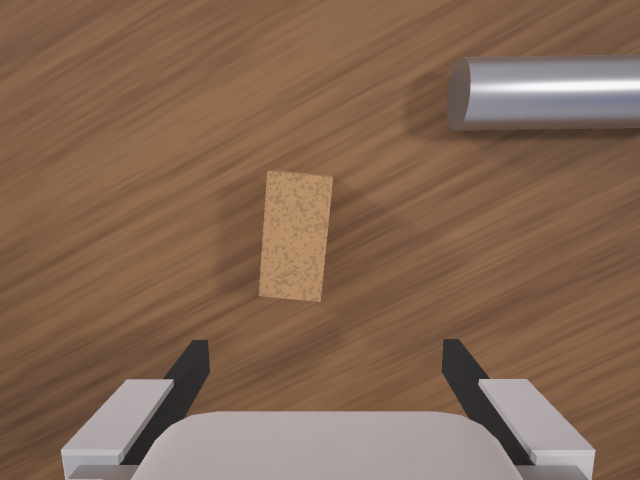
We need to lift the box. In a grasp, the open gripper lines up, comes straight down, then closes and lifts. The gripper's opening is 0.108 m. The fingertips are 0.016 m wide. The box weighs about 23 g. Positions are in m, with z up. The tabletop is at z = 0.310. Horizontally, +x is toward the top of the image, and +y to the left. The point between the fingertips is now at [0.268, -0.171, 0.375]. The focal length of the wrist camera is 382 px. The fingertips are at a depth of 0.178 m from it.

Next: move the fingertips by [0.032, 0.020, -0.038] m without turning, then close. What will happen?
It's held firmly, and lifts cleanly.

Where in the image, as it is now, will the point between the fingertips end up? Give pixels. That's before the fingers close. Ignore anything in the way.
[289, 267]

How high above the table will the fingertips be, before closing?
0.026 m

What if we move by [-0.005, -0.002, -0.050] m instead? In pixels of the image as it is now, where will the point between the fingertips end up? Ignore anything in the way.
[328, 322]

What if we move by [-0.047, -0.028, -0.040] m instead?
[372, 396]

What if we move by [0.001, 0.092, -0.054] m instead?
[173, 310]

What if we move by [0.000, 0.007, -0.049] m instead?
[313, 314]

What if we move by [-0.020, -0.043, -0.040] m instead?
[398, 353]

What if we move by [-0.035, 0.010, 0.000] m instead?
[305, 421]

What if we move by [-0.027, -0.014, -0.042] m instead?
[348, 363]

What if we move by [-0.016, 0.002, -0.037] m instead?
[322, 348]
